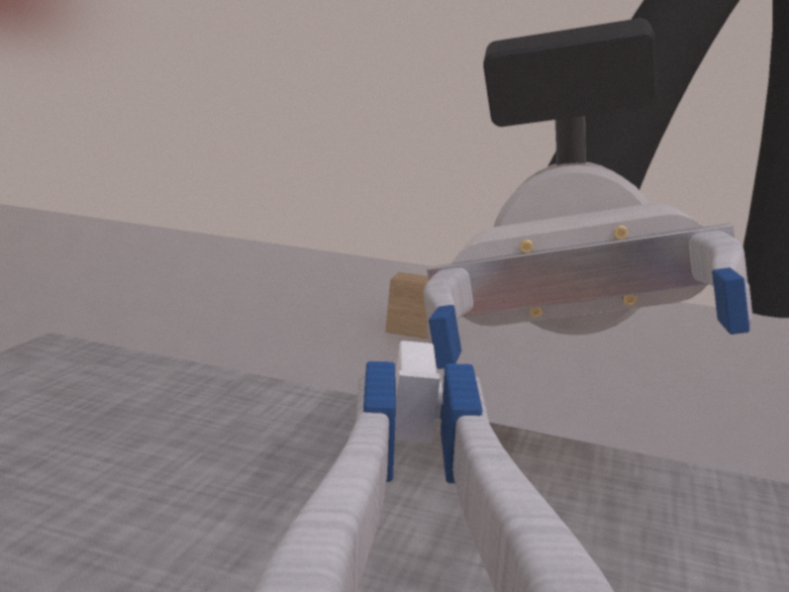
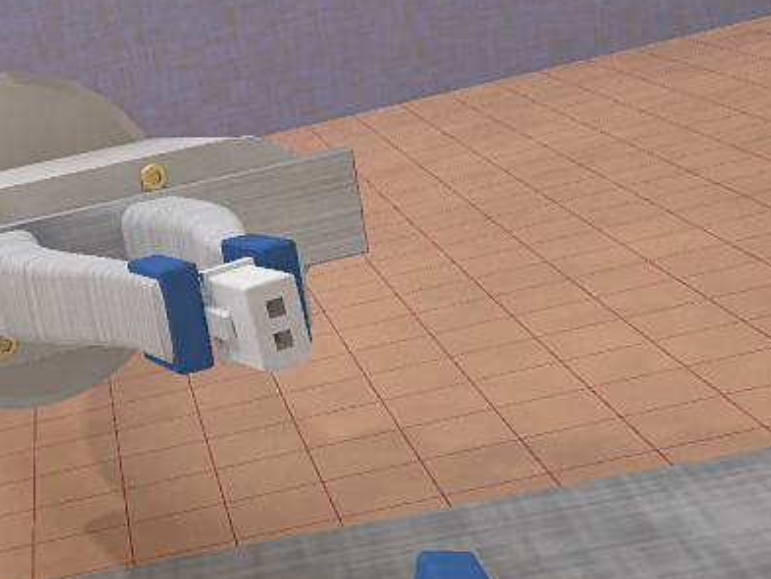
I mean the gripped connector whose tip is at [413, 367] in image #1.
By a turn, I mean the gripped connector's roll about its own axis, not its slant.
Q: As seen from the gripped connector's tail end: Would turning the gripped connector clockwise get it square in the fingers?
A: no

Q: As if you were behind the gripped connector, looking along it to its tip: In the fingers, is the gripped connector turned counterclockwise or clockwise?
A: clockwise

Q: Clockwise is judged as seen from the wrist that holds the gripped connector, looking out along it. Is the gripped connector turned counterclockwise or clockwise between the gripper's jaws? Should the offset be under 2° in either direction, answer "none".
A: clockwise

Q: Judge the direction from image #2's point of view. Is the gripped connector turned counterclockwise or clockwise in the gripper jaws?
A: counterclockwise

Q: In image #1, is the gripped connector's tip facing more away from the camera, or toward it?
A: away
